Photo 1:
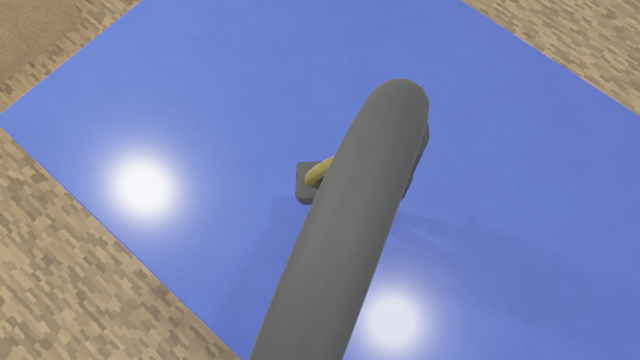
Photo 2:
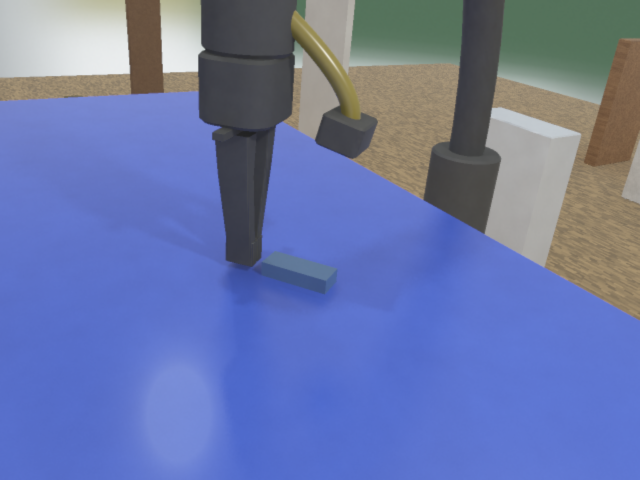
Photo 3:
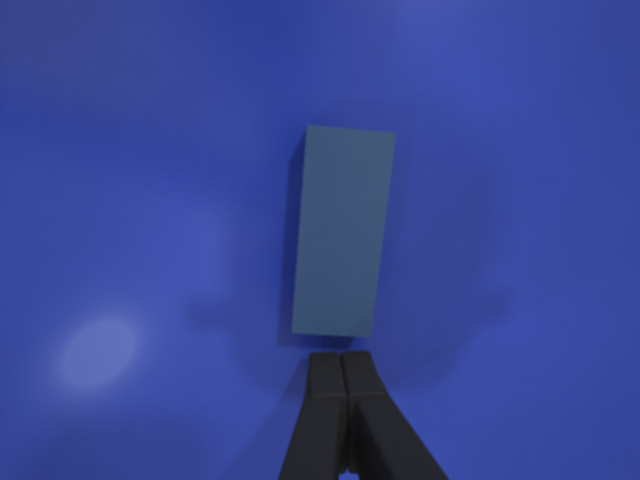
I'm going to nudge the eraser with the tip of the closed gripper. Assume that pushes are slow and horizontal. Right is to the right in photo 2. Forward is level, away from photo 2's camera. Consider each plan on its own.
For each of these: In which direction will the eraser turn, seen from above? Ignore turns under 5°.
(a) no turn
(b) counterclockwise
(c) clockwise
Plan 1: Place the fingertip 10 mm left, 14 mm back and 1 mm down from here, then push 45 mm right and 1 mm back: a
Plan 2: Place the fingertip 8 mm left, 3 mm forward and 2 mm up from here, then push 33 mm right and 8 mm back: a
